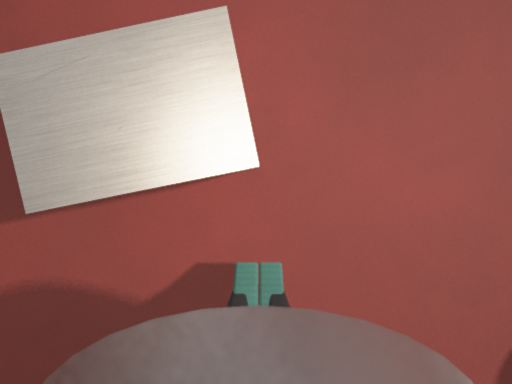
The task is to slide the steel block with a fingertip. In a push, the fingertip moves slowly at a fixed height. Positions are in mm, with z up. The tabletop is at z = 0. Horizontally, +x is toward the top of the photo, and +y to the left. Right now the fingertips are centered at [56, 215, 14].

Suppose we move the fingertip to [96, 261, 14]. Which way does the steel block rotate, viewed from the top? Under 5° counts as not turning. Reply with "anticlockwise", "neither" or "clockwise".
clockwise

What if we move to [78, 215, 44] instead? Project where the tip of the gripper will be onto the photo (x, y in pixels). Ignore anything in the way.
[258, 217]
